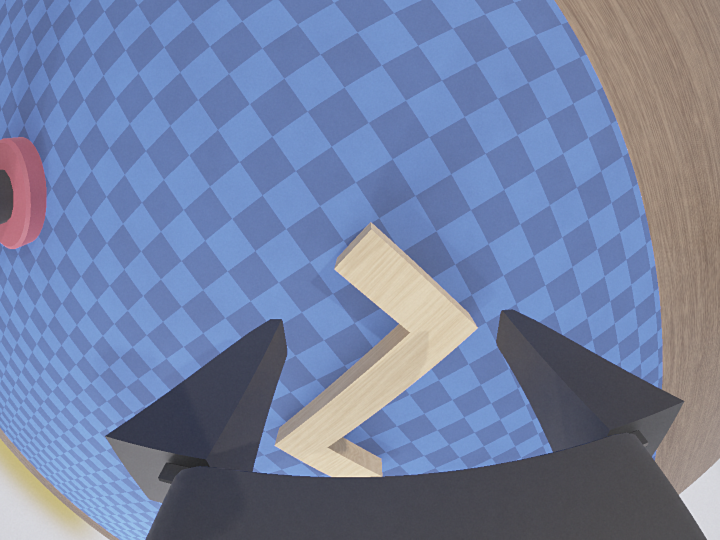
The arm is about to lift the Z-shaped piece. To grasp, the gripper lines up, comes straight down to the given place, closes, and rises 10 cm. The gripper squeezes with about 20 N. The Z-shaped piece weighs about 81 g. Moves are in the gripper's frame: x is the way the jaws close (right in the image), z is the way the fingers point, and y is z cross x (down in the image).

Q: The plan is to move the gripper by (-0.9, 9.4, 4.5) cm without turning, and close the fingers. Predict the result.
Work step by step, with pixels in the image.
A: Open fingertips: (306, 416) and (441, 412)
Their height above the table: 0.8 cm
Way in: a finger hits the Z-shaped piece at (305, 434).
Answer: A finger hits the Z-shaped piece on the way in.
